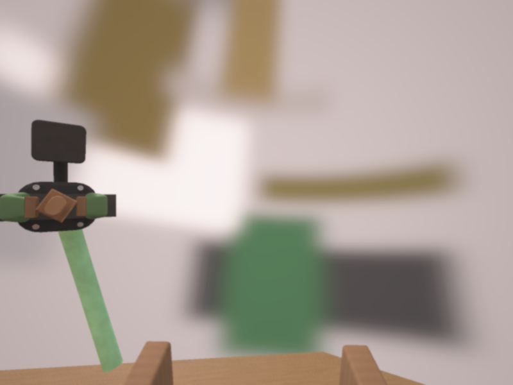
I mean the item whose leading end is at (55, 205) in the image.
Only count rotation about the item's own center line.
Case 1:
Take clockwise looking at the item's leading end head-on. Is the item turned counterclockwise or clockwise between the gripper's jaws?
clockwise
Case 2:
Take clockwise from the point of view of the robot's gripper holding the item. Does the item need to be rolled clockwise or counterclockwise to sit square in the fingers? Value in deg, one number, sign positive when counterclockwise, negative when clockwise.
-31.8
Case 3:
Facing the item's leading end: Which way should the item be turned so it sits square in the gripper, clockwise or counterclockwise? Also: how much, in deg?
counterclockwise, 31.8°
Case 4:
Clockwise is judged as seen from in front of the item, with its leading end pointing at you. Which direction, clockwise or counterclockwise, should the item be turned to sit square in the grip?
counterclockwise
